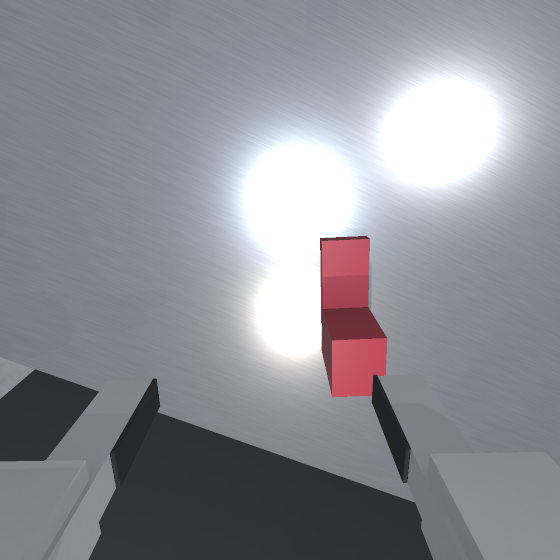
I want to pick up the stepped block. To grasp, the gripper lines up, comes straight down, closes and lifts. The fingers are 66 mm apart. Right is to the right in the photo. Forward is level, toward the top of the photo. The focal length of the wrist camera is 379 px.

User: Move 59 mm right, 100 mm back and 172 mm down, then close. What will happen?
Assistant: It's held firmly, and lifts cleanly.
